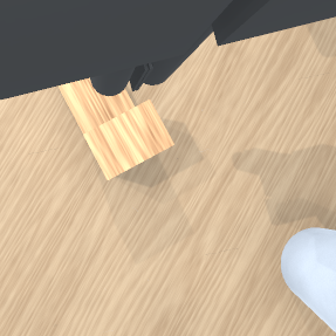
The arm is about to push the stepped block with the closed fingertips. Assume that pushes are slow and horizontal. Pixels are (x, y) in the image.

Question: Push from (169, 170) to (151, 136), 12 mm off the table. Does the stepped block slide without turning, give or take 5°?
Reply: No
